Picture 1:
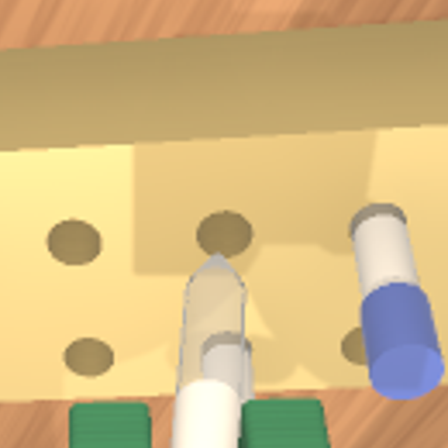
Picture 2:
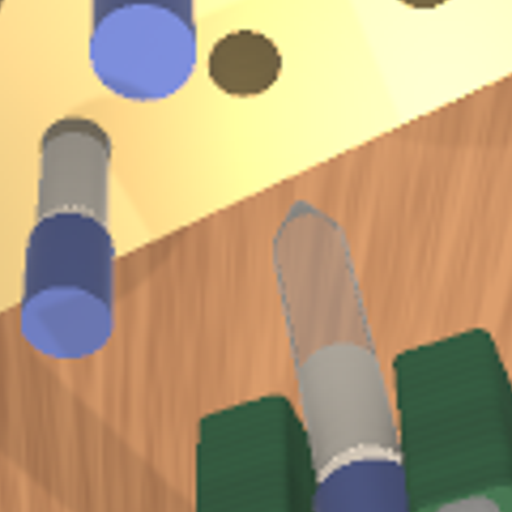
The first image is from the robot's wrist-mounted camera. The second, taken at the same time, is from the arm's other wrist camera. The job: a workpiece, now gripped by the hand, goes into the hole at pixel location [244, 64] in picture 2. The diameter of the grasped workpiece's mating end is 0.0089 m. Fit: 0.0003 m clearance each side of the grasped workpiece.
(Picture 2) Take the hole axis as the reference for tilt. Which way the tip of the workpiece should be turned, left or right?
It should be turned to the right.

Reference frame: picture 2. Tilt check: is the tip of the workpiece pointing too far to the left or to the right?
left

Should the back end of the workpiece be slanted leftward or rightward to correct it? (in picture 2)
It should be slanted leftward.

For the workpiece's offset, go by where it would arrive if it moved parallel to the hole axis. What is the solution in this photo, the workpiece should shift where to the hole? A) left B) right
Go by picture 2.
A

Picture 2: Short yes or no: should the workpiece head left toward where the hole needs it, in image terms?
Yes

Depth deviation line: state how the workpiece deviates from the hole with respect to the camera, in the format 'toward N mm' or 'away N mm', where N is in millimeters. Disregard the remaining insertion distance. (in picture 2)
away 8.6 mm
